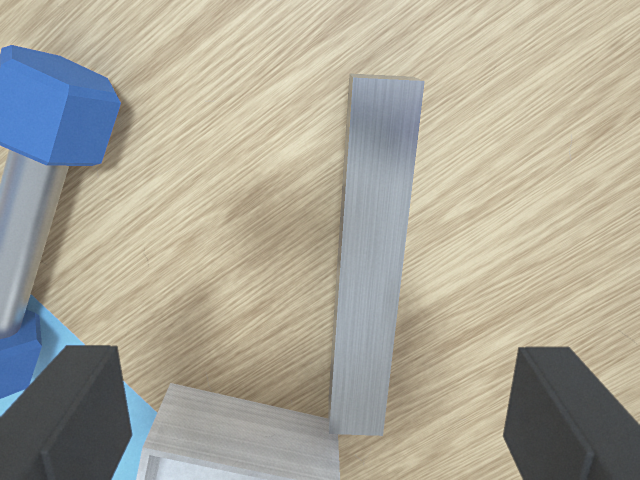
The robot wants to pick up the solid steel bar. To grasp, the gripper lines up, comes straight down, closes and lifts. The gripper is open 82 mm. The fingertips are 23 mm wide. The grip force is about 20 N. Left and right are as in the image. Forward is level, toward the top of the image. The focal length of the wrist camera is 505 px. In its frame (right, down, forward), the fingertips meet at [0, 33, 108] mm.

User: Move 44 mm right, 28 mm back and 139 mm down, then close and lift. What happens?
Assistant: It's held firmly, and lifts cleanly.
